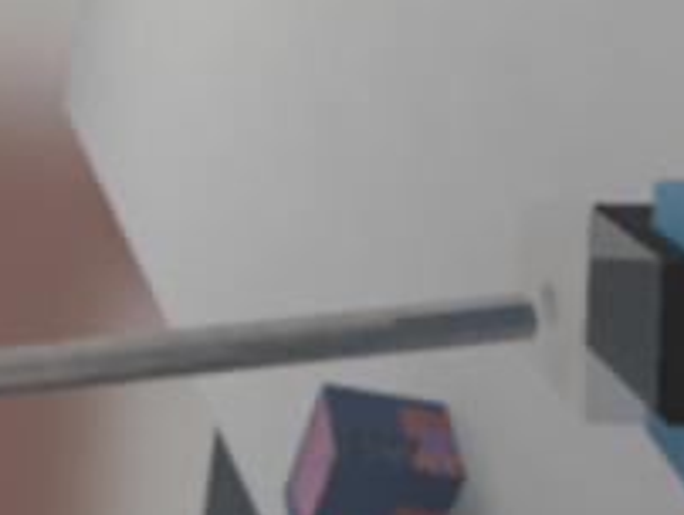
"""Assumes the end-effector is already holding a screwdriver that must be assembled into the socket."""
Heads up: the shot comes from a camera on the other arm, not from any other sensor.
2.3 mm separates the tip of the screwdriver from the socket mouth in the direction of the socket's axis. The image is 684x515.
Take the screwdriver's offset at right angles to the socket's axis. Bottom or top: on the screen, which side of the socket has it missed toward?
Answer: bottom

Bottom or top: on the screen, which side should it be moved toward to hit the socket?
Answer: top
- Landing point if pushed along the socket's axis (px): (563, 316)

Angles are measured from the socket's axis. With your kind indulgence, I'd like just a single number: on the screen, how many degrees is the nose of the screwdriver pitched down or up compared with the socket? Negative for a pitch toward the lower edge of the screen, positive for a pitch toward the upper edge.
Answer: +7.6°

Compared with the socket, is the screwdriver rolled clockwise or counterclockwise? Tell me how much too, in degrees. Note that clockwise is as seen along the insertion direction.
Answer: Hard to tell from this view: somewhere between 9.0 degrees clockwise and 25.0 degrees counterclockwise. A closer look or another angle would help.
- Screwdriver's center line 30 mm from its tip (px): (102, 361)

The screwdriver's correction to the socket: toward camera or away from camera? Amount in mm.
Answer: Away from camera, 2.2 mm.

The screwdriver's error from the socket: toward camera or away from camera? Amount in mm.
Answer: Toward camera, 2.2 mm.
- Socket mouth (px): (549, 305)
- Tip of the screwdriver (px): (529, 315)

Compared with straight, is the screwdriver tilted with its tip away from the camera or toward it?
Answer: It's tilted with its tip away from the camera.

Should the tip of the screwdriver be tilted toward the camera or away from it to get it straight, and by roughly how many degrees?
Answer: Toward the camera, 3.2°
